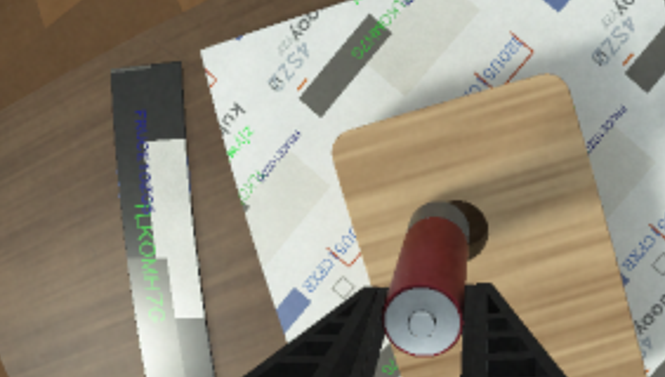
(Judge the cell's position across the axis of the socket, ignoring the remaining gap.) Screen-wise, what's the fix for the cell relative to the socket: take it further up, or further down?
Take it further down on the screen.

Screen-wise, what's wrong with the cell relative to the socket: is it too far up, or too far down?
It's too far up on the screen.

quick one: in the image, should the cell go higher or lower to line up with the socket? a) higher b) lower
b

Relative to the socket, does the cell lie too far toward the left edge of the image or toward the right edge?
It lies too far toward the left edge.

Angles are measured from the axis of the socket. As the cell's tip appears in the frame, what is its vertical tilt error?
Tip tilted up

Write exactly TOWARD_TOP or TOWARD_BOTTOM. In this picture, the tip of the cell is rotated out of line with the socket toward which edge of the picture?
TOWARD_TOP

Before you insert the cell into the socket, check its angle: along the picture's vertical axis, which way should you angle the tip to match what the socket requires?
Down
